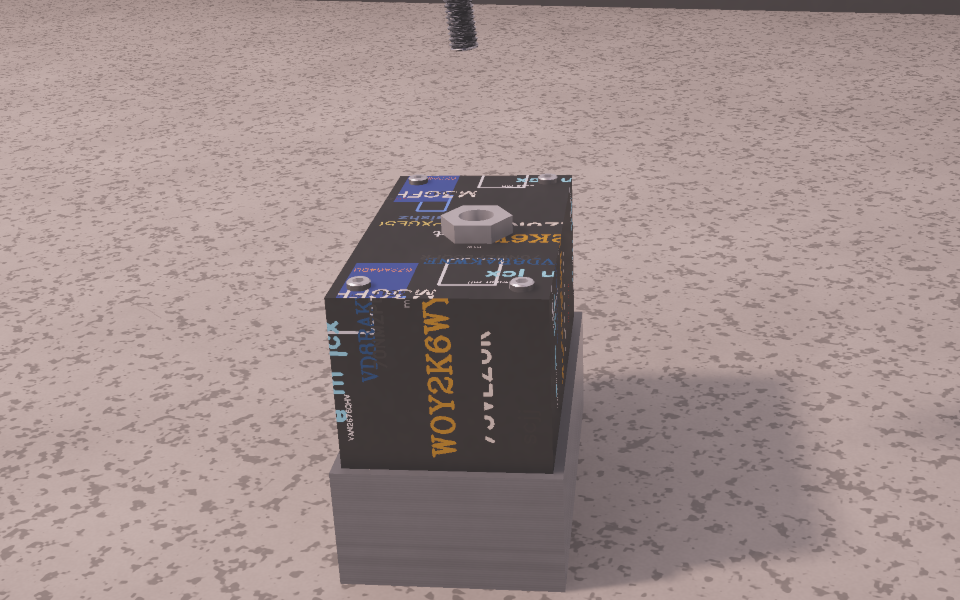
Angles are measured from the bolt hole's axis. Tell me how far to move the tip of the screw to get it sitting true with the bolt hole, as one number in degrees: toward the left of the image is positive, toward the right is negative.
5°

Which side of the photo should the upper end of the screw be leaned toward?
The right.

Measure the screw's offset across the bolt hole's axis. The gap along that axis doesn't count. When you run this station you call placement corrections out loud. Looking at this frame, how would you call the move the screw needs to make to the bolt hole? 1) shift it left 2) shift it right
2
